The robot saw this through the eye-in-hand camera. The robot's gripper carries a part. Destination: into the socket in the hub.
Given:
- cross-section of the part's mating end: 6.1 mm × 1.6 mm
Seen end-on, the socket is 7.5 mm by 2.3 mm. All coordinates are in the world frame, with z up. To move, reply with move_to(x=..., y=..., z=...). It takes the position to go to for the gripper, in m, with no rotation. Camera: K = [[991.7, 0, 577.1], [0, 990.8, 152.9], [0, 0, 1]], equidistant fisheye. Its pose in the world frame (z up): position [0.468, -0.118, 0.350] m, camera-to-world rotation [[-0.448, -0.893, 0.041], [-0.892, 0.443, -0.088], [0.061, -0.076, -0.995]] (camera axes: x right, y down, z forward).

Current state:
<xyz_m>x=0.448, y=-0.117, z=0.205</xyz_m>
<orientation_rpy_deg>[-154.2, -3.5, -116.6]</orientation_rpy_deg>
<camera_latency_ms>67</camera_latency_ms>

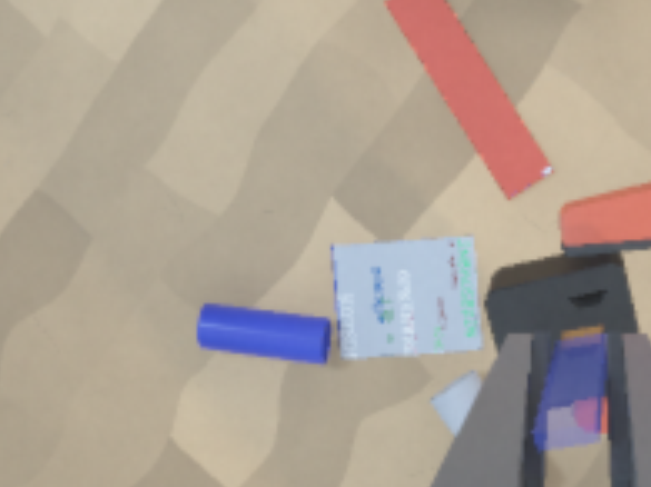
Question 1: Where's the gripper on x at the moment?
0.448 m
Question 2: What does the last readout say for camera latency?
67 ms
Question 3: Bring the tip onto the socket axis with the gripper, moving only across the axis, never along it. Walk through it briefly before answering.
Now at x=0.448, y=-0.117, z=0.205
Move by x=-0.002, y=-0.001, z=0.000
x: 0.448 - 0.002 = 0.446
y: -0.117 - 0.001 = -0.118
z: 0.205 + 0.000 = 0.205
So: move_to(x=0.446, y=-0.118, z=0.205)
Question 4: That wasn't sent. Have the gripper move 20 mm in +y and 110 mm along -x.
move_to(x=0.338, y=-0.097, z=0.205)
